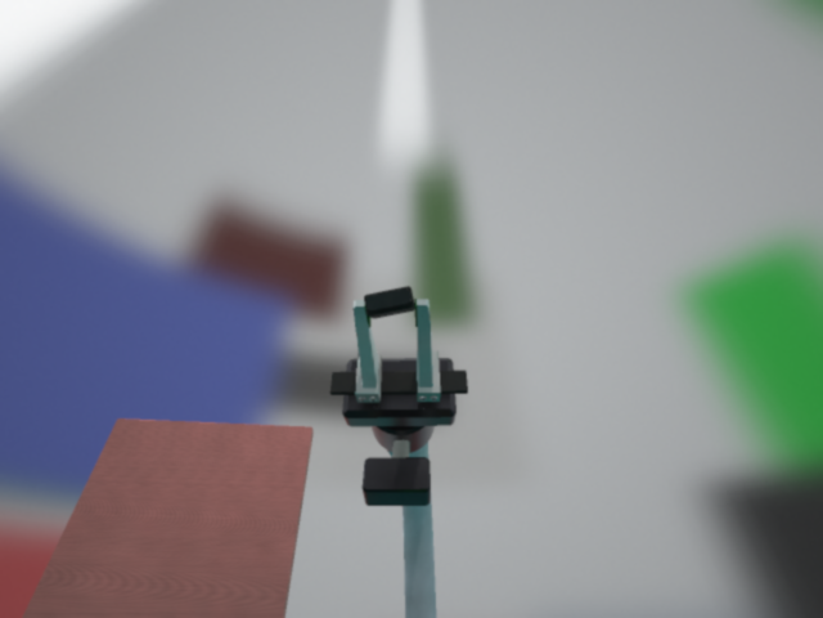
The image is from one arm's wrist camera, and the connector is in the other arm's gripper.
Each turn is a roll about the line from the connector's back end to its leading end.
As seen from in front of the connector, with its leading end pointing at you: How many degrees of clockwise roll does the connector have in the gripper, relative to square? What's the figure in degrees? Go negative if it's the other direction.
-11
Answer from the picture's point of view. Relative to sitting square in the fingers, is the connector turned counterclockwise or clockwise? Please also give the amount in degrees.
11° counterclockwise
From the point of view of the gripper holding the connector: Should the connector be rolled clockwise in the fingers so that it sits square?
no
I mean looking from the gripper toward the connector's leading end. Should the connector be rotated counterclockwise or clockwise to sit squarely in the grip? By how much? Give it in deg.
11° counterclockwise
